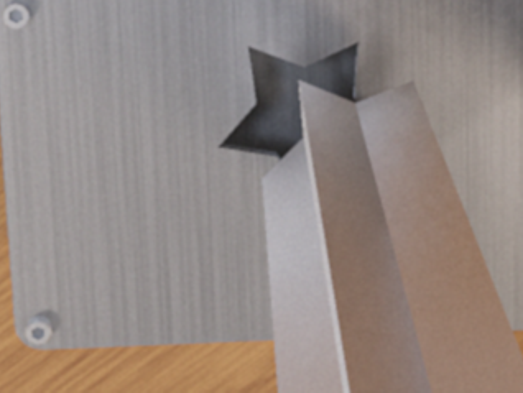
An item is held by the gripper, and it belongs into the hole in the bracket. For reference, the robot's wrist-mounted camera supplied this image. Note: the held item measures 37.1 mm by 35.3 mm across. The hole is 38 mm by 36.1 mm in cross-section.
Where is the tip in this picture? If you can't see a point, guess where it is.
(354, 152)
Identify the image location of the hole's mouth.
(305, 116)
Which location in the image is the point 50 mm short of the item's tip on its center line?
(394, 319)
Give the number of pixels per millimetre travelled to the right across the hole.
4.7
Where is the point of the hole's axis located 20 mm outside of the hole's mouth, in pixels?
(314, 161)
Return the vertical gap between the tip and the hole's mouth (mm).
10.4 mm
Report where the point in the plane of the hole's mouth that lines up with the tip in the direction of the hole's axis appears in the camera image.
(347, 129)
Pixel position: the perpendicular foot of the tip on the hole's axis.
(310, 138)
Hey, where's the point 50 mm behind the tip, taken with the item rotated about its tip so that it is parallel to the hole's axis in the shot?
(396, 303)
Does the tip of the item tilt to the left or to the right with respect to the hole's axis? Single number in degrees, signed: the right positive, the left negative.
1
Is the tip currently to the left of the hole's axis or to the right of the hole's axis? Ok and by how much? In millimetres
right, 8.0 mm
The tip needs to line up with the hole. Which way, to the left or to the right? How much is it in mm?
left, 8.0 mm
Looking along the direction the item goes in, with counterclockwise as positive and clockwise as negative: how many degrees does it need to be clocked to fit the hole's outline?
2°
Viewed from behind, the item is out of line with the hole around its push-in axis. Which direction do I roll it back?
Counterclockwise
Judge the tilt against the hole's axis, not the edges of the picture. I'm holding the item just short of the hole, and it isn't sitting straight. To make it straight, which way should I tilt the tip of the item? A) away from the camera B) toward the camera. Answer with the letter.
A
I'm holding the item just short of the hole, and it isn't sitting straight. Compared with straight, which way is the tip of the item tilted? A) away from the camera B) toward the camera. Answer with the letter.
B
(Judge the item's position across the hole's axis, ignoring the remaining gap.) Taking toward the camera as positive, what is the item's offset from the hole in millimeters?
-5.0 mm
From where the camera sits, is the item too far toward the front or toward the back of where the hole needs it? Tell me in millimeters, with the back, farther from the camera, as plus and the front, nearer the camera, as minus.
+5.0 mm
